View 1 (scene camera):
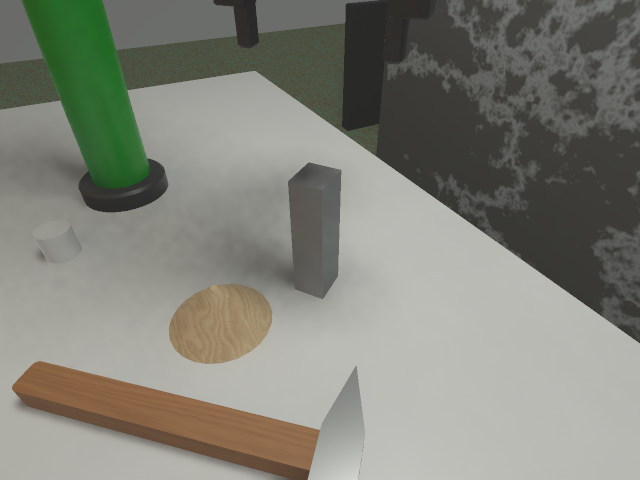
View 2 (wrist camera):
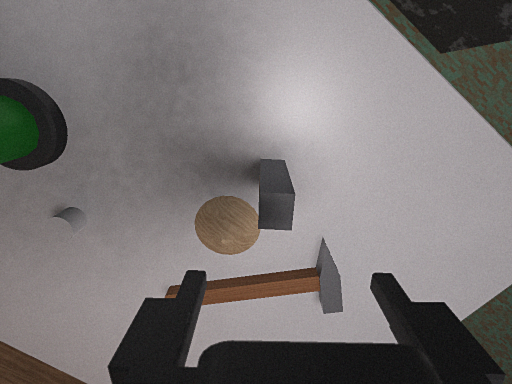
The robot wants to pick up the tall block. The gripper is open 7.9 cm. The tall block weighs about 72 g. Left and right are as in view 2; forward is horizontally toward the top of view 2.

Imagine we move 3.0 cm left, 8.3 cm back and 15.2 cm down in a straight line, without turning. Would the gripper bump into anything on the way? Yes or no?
No
